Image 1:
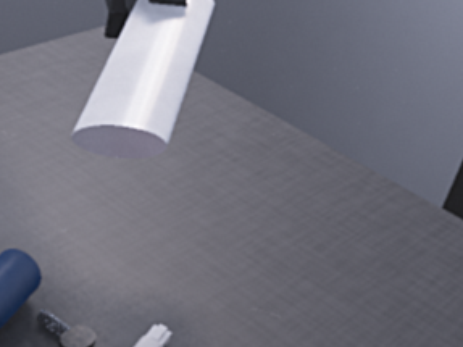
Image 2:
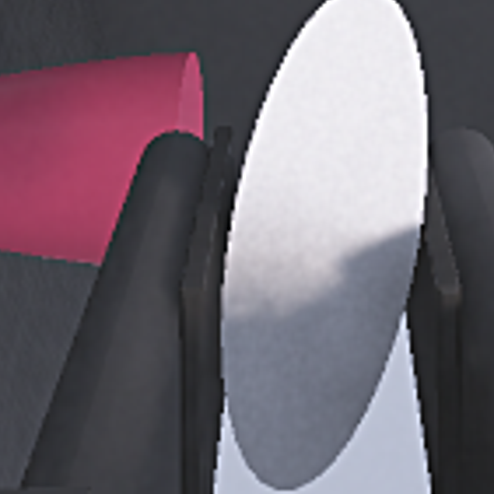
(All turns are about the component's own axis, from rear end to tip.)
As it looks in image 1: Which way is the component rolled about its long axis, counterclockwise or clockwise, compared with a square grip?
Counterclockwise
